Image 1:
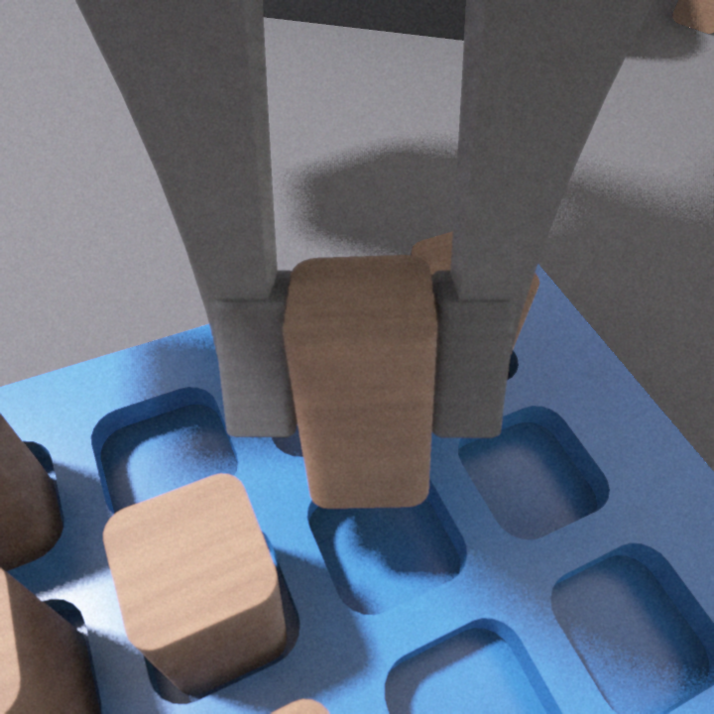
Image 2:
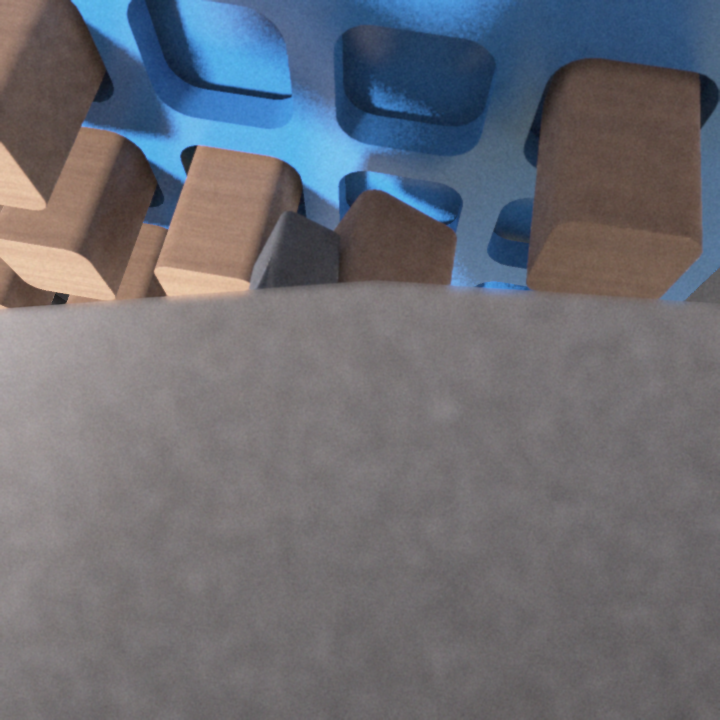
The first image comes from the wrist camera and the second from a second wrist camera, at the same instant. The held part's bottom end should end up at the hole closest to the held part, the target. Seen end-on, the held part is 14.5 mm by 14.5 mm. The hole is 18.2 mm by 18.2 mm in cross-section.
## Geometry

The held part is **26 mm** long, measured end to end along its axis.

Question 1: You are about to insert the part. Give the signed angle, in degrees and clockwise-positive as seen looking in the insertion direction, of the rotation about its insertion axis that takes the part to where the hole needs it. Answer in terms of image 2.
-25.3°

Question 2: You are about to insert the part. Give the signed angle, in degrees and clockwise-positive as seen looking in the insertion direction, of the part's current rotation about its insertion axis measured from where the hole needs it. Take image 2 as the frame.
+25.3°

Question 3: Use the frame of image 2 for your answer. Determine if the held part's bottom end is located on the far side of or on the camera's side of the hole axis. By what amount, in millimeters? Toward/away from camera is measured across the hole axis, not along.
6.7 mm to the camera's side

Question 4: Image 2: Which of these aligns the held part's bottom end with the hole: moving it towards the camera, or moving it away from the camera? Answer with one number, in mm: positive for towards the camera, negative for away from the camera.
-6.7

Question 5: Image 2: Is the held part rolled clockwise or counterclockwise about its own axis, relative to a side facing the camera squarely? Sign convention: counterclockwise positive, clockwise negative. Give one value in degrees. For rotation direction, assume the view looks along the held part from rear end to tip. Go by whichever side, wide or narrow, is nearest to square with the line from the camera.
-21.3

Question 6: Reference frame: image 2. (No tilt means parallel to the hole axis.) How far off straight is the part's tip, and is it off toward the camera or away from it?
12.0°, away from the camera

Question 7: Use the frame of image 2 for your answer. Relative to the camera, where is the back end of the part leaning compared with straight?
Toward the camera

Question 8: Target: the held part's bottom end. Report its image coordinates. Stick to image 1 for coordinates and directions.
[368, 458]

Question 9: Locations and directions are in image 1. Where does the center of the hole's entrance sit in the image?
[386, 531]

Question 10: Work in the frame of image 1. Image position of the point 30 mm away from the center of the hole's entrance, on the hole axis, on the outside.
[413, 414]

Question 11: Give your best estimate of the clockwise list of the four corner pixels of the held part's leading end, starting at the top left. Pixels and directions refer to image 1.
[315, 417], [422, 414], [430, 506], [307, 508]

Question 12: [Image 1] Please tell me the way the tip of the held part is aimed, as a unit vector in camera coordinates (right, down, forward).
[0.04, 0.73, 0.68]

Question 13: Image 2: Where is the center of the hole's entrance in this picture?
[398, 215]

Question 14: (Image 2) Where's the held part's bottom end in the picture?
[390, 241]

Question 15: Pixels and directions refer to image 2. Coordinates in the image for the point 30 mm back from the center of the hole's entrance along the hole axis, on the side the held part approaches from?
[362, 401]

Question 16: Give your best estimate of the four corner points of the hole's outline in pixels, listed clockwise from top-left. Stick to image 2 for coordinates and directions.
[337, 166], [467, 187], [449, 256], [340, 238]

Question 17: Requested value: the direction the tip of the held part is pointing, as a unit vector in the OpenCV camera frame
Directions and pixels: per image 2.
[0.18, -0.81, 0.56]

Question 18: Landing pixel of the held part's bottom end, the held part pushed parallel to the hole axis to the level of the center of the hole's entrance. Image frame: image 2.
[400, 187]

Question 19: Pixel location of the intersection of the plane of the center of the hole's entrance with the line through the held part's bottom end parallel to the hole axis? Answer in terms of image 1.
[364, 489]

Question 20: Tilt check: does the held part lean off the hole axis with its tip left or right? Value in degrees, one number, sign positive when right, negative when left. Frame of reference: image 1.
7.4

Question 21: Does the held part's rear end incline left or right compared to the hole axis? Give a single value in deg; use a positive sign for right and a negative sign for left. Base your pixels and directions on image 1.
-7.4

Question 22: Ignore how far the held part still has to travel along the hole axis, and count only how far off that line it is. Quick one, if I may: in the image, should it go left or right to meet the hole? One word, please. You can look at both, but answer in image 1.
right

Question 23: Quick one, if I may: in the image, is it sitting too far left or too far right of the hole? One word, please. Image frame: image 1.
left
